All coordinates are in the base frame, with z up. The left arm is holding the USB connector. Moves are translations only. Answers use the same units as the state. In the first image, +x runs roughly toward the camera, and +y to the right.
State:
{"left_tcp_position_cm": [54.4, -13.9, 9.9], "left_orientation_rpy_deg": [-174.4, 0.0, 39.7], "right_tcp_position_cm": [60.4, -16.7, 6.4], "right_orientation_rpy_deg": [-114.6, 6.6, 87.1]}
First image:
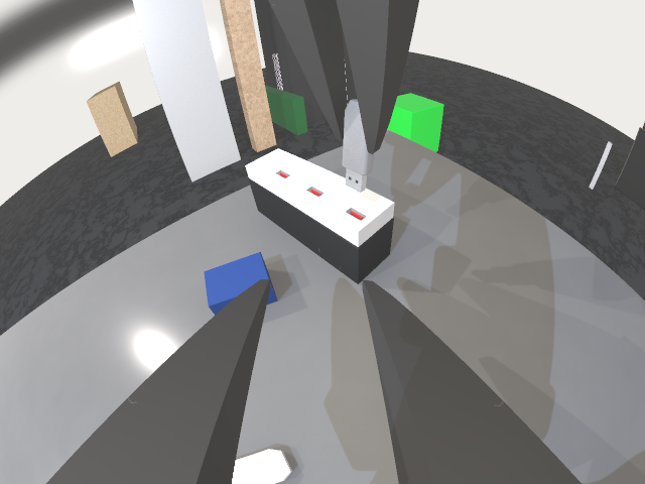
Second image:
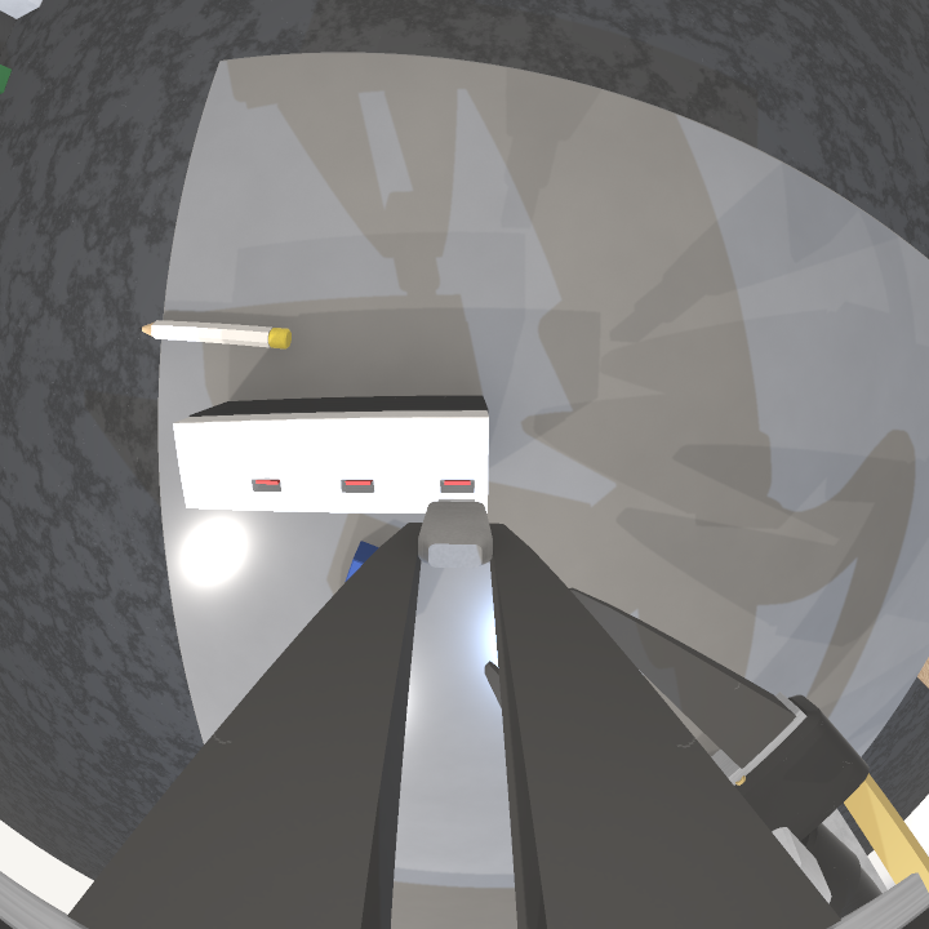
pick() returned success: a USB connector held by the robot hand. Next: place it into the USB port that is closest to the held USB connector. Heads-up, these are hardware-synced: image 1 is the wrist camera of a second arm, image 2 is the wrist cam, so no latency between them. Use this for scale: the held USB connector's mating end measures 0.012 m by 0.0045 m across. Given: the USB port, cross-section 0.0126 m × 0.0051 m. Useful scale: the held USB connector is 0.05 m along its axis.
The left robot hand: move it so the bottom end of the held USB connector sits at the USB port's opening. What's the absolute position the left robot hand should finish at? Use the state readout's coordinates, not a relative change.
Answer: [54.4, -13.9, 7.9]
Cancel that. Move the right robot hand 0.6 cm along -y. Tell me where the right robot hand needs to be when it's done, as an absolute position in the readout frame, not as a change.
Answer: [60.4, -17.3, 6.4]
